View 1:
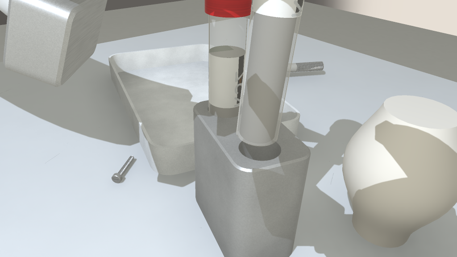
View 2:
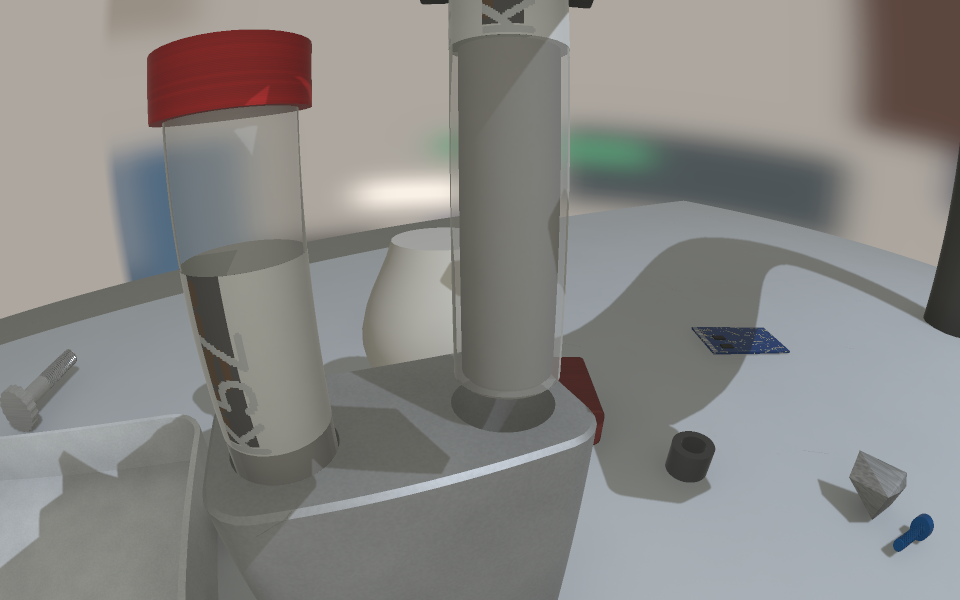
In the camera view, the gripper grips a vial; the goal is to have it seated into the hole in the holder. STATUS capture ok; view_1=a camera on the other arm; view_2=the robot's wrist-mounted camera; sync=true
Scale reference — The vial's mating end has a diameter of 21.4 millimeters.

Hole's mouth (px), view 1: (259, 148)
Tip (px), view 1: (256, 136)
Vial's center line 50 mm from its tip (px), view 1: (271, 40)
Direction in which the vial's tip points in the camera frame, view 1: [-0.09, 0.85, 0.51]
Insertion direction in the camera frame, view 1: [-0.03, 0.85, 0.52]
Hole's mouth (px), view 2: (503, 400)
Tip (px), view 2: (507, 375)
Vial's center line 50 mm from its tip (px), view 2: (509, 116)
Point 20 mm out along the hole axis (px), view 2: (506, 315)
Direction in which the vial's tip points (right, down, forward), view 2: [0.01, 0.95, 0.31]
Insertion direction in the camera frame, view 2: [-0.01, 0.93, 0.37]
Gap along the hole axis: 7.7 mm
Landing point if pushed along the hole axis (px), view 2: (505, 406)
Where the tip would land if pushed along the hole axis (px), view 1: (255, 148)
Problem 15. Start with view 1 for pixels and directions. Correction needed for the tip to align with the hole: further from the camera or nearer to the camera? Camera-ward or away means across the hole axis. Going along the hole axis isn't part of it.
Further
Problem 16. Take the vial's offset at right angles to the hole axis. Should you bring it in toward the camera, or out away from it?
Out away from it
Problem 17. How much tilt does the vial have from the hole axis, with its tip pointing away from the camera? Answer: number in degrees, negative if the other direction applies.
-1
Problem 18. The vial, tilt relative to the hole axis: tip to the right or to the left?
Left
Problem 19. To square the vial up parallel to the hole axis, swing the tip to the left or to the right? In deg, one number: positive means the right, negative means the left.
3
